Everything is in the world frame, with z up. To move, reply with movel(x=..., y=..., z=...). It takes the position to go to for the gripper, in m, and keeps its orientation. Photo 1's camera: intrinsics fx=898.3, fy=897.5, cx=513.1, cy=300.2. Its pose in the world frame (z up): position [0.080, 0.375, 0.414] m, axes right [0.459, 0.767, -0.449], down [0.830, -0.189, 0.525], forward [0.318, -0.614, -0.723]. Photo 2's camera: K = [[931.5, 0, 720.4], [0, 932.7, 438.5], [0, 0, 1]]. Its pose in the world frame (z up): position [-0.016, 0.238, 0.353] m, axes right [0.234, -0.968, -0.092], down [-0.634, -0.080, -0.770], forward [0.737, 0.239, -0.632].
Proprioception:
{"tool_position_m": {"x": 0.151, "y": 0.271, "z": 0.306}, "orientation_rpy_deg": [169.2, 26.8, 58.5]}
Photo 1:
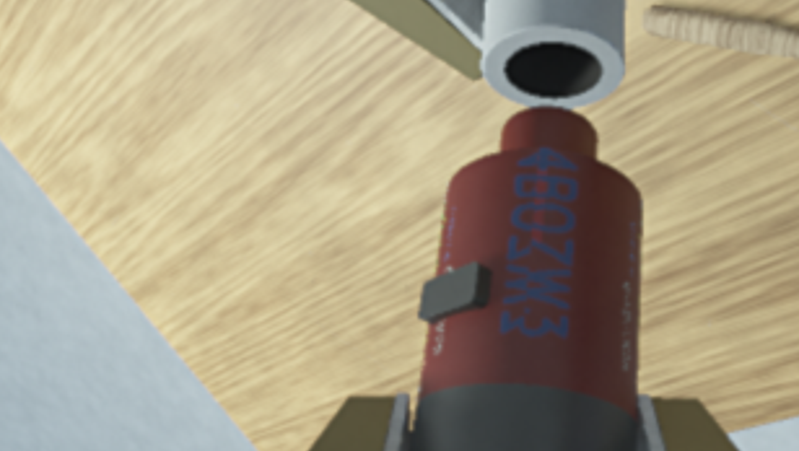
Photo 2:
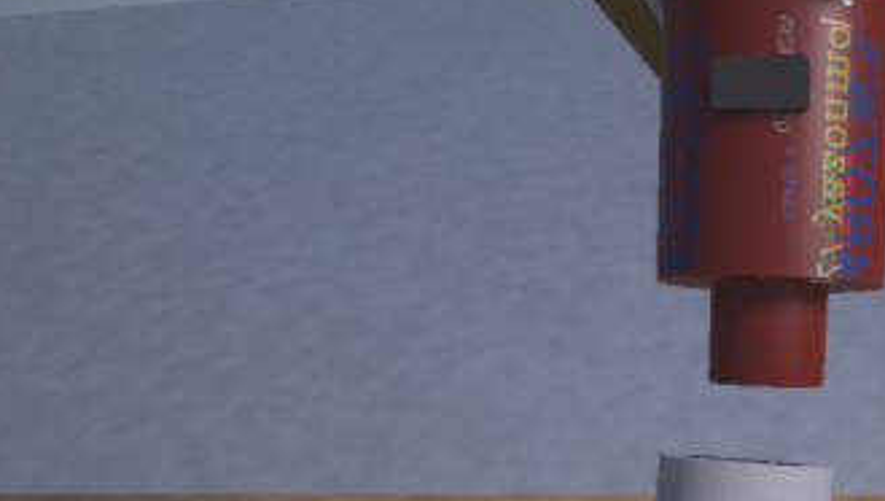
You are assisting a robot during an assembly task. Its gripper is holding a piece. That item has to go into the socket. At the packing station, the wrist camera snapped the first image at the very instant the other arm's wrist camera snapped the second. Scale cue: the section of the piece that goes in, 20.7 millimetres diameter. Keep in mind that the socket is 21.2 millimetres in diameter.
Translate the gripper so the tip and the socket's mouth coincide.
movel(x=0.141, y=0.273, z=0.297)
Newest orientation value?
[169.2, 26.8, 58.5]
